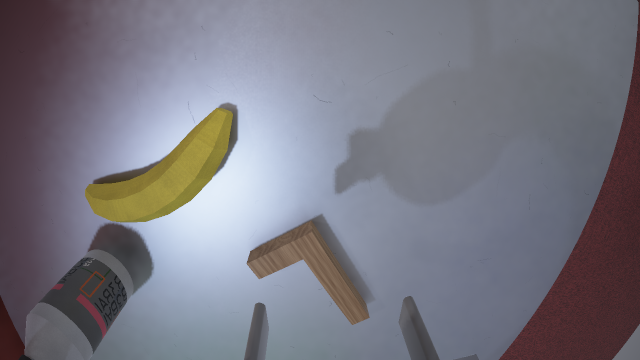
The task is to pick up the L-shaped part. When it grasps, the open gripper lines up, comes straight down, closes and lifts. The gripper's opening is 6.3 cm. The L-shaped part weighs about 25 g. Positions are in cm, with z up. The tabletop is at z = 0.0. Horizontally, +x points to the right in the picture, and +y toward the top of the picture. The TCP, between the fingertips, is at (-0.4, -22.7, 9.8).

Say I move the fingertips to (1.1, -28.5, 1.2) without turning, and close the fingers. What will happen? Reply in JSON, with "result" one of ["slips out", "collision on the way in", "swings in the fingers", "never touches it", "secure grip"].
{"result": "secure grip"}

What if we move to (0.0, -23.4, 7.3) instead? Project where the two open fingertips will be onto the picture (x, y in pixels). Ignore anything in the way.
(280, 294) and (394, 289)

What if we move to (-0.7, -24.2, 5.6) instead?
(270, 285) and (373, 282)

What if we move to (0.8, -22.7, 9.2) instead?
(293, 308) and (419, 300)

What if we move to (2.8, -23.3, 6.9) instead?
(331, 287) and (437, 279)

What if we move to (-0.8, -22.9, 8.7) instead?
(261, 303) and (385, 299)

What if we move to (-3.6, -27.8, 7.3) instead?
(230, 342) and (328, 343)

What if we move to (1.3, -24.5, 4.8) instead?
(305, 282) and (401, 276)
